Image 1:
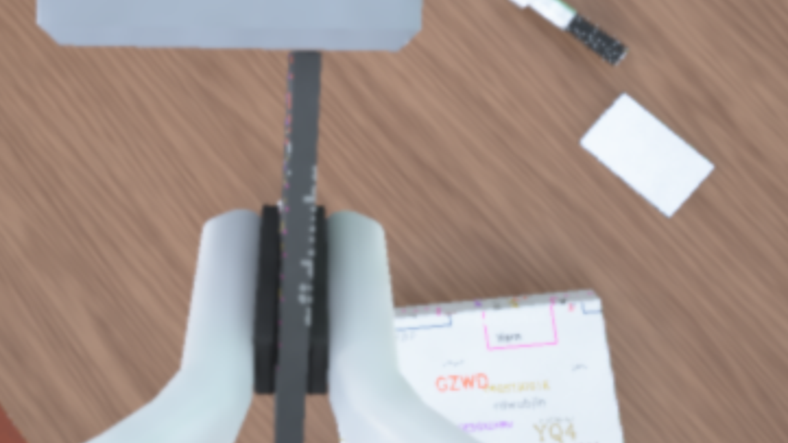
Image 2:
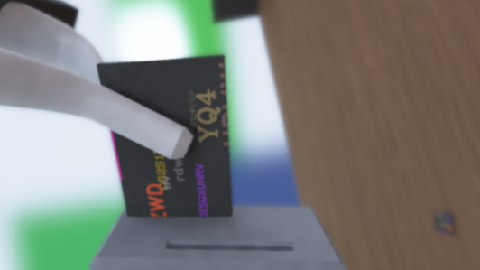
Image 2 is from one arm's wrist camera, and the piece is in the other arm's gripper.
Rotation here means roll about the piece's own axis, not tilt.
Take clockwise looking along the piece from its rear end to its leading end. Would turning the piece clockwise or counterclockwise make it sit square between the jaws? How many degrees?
Counterclockwise, 1.7°
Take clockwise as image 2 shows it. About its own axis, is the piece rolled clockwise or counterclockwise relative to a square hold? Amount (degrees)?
Clockwise, 1.7°
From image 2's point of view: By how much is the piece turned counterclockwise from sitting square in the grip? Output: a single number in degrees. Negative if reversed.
-1.7
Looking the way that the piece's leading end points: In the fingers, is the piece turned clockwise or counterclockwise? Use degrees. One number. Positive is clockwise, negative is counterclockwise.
1.7
